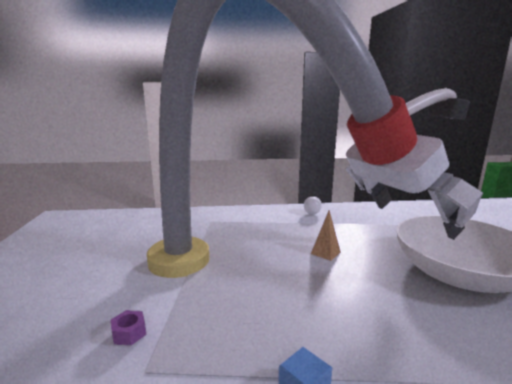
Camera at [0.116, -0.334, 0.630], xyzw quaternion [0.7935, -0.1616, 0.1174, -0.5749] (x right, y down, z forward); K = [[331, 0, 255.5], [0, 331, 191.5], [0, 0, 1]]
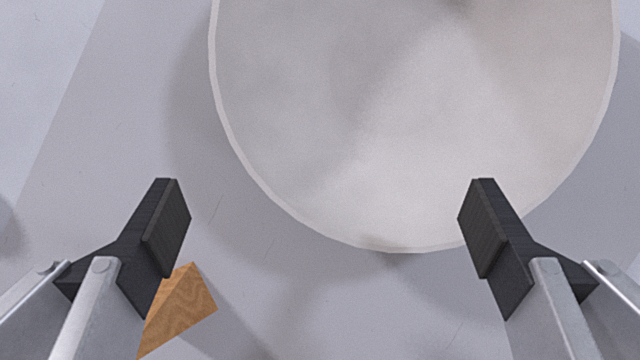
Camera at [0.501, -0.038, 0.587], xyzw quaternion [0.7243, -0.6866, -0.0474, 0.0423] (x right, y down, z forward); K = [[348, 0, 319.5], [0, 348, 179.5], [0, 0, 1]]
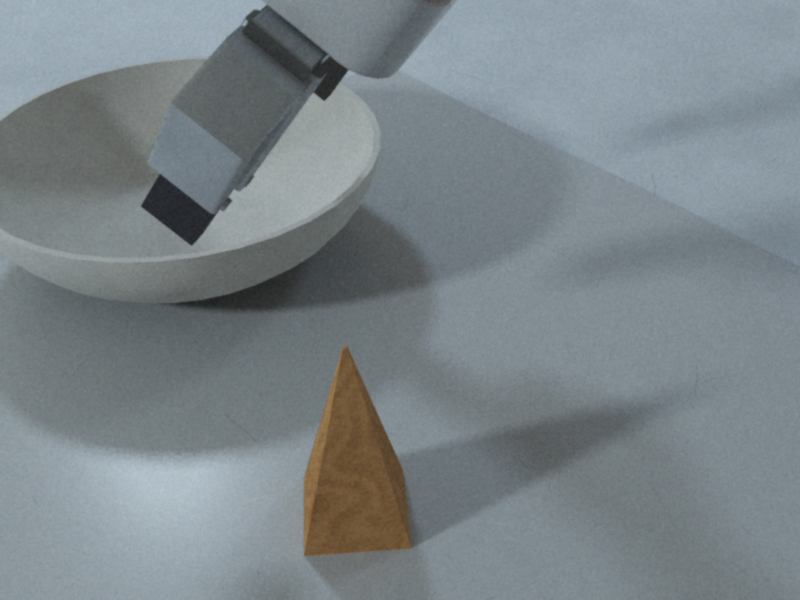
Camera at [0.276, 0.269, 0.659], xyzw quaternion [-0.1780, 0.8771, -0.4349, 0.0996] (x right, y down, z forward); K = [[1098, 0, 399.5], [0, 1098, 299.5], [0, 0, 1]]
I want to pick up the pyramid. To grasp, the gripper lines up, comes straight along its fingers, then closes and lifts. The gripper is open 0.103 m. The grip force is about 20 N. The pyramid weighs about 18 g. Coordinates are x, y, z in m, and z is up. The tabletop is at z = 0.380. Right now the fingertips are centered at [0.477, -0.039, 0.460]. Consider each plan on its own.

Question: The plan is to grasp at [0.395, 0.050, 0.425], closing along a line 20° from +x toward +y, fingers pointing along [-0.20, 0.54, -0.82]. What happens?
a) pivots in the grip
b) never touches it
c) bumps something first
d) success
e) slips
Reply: d

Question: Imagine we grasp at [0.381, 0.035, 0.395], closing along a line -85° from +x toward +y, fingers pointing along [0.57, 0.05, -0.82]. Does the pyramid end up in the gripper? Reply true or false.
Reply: false

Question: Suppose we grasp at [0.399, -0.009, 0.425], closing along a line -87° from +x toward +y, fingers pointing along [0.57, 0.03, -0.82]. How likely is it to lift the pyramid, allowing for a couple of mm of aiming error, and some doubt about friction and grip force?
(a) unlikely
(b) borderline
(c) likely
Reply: a

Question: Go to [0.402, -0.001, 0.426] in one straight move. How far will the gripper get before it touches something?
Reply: About 0.066 m

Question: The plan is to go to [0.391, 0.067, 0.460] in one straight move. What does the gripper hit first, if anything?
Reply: Nothing

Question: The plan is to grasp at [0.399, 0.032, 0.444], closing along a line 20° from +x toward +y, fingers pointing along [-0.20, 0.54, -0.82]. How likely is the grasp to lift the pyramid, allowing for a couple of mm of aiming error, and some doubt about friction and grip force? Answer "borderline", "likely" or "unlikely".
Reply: unlikely

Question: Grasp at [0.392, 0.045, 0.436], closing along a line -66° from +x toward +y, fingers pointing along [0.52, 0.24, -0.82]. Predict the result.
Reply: It's held firmly, and lifts cleanly.

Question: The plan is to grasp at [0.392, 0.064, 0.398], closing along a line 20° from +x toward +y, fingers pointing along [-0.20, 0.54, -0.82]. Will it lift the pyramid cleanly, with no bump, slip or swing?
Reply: Yes

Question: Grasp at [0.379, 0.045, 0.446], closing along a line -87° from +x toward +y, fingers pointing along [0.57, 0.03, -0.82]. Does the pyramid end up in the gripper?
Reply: No

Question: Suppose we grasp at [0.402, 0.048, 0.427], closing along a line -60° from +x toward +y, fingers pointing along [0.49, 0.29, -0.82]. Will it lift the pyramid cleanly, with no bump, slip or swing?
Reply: Yes.

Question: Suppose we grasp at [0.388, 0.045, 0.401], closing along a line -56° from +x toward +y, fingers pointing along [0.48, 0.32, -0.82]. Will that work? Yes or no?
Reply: Yes

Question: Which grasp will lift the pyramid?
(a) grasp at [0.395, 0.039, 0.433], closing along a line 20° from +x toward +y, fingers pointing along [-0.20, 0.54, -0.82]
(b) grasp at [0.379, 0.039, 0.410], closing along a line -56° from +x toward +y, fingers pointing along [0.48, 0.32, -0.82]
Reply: (a)

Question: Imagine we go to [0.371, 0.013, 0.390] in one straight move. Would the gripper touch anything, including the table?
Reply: Yes.
